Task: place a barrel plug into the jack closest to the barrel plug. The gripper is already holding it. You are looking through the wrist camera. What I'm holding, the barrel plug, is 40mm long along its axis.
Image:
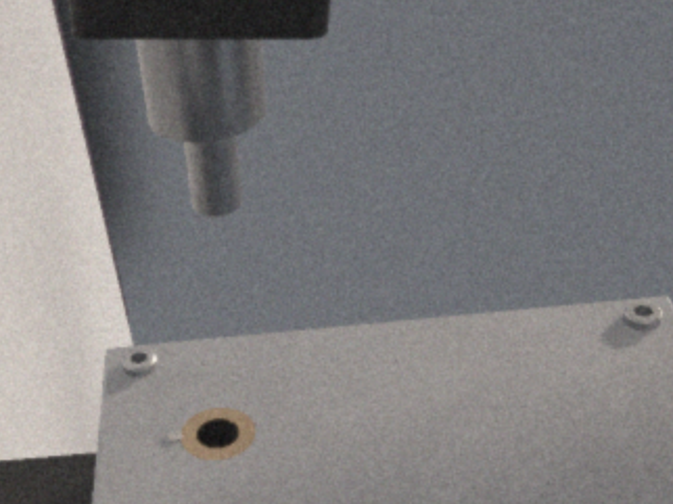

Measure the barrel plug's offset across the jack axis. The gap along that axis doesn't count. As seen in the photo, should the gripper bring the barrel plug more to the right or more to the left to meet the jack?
It should bring it more to the left.
